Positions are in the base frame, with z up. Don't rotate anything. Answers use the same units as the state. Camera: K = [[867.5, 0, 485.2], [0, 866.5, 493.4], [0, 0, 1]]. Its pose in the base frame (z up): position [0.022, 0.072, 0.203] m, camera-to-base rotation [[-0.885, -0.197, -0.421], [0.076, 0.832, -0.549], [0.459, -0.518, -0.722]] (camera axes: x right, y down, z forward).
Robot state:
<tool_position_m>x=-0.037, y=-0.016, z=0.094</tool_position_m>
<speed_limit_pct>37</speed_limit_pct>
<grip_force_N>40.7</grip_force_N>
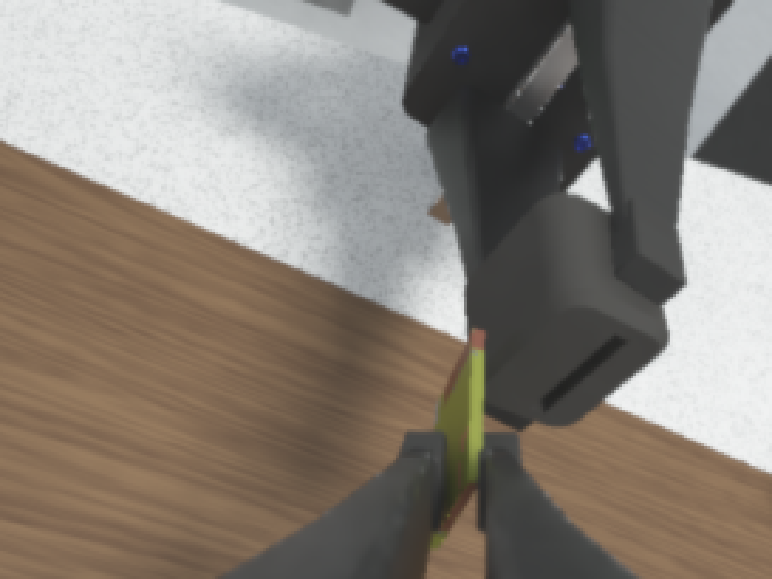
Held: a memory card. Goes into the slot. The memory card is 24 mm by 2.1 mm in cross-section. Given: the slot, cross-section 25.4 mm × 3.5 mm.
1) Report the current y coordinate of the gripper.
-0.016 m

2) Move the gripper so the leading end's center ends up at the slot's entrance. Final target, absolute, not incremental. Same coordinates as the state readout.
x=-0.059, y=-0.016, z=0.101

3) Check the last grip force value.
40.7 N

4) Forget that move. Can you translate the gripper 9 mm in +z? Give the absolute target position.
x=-0.037, y=-0.016, z=0.103
